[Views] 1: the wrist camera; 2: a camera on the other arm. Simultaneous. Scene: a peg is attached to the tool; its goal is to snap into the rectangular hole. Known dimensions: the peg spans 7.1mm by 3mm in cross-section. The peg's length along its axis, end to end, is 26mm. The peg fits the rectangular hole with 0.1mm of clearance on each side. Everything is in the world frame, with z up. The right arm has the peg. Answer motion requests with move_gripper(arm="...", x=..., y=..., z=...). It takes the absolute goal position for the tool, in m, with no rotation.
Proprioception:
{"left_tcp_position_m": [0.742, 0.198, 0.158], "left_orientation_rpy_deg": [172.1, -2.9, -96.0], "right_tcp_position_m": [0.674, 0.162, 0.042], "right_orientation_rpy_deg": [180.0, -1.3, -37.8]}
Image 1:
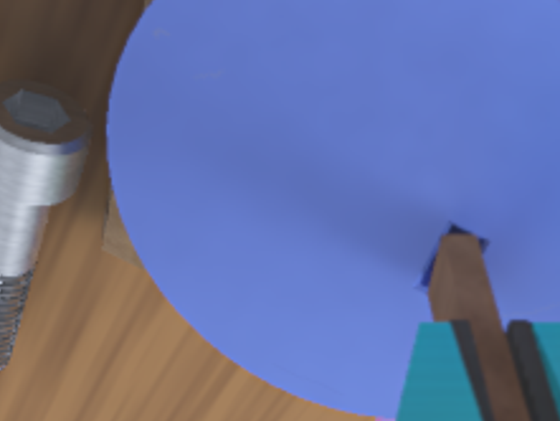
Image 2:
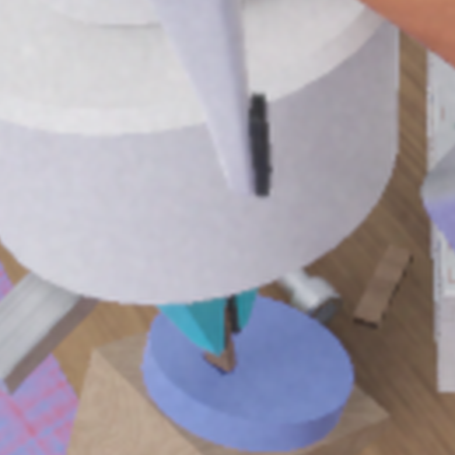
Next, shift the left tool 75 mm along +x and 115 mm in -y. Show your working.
Now at [0.742, 0.198, 0.158]
Move by [0.075, -0.115, 0.000]
x: 0.742 + 0.075 = 0.817
y: 0.198 - 0.115 = 0.083
z: 0.158 + 0.000 = 0.158
=> move_gripper(arm="left", x=0.817, y=0.083, z=0.158)
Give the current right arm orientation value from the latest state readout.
[180.0, -1.3, -37.8]
